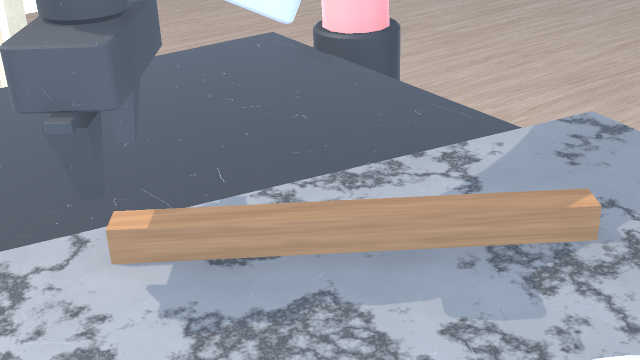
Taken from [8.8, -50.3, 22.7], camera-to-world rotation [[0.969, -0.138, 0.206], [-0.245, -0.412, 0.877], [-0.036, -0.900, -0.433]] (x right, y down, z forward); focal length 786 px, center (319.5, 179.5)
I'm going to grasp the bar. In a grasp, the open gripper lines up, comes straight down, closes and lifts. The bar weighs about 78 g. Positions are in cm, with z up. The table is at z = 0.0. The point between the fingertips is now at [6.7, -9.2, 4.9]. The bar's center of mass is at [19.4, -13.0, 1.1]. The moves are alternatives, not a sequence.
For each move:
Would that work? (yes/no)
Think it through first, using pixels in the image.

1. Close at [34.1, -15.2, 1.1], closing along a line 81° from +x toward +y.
Open fingertips: [585, 179] and [637, 235]
Their height above the table: 1.1 cm
Way in: clear.
Between the pads: nothing. They close 0.7 cm to the side of it.
Answer: no

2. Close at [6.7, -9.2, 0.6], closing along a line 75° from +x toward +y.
Open fingertips: [107, 268] and [136, 207]
Their height above the table: 0.6 cm
Way in: clear.
The fingers overlap it by 1.5 cm from their tips.
Width at the pads: 2.2 cm
Once gripped, the pads press on it head-on.
Weight: about 78 g
Center of mass: [353, 225], 13.3 cm horizontally from the middle of where it's gripped
The pads can hold that.
Answer: yes

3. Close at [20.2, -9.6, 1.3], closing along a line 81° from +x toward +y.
Open fingertips: [342, 170] and [358, 222]
Their height above the table: 1.3 cm
Way in: a finger hits the bar at [366, 209].
Answer: no

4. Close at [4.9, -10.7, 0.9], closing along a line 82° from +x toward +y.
Open fingertips: [99, 218] and [80, 283]
Their height above the table: 0.9 cm
Way in: clear.
Between the pads: nothing. They close 0.5 cm to the side of it.
Answer: no

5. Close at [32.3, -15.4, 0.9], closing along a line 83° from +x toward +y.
Open fingertips: [559, 187] and [610, 245]
Their height above the table: 0.9 cm
Way in: clear.
The fingers overlap it by 1.3 cm from their tips.
Width at the pads: 2.2 cm
Once gripped, the pads press on it head-on.
Weight: about 78 g
Center of mass: [353, 225], 13.3 cm horizontally from the middle of where it's gripped
The pads can hold that.
Answer: yes

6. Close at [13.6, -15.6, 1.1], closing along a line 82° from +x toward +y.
Open fingertips: [257, 233] and [264, 305]
Their height above the table: 1.1 cm
Way in: a finger hits the bar at [248, 217].
Answer: no
